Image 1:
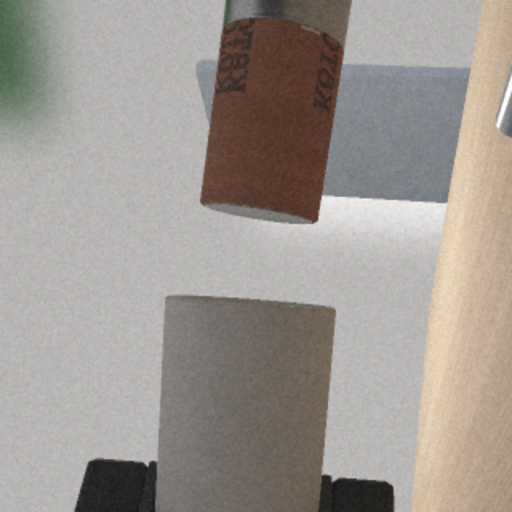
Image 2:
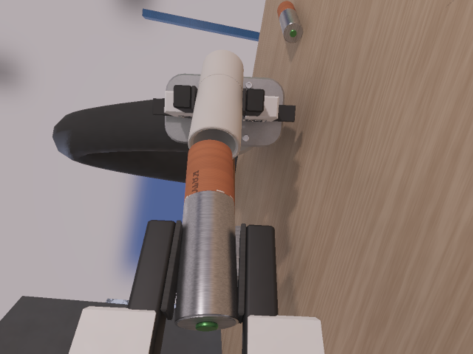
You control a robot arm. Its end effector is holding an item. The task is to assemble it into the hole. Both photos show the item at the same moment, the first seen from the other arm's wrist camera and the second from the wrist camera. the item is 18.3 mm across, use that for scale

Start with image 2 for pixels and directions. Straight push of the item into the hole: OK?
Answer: No. Tilt the item's tail end 4.2° to the left, pivoting on its tip. Move the item 1 mm to the right and 8 mm away from the viewer. Then push it straight in.
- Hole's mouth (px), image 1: [251, 301]
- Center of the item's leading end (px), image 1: [258, 214]
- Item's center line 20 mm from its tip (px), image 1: [278, 79]
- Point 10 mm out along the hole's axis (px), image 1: [256, 230]
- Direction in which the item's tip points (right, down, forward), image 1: [-0.15, 0.98, 0.15]
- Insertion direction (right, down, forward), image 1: [-0.08, 0.99, 0.15]
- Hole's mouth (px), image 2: [214, 146]
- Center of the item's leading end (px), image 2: [210, 154]
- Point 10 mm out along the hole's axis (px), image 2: [212, 162]
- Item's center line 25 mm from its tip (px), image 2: [209, 205]
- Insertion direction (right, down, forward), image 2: [0.04, -0.78, 0.62]
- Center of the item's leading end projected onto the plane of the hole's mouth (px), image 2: [213, 133]
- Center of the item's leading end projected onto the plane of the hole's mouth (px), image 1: [253, 299]
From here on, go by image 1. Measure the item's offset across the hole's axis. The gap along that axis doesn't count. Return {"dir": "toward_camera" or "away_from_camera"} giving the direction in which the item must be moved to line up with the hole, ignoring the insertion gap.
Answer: {"dir": "toward_camera"}
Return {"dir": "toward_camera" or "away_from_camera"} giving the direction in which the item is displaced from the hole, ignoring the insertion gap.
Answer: {"dir": "away_from_camera"}
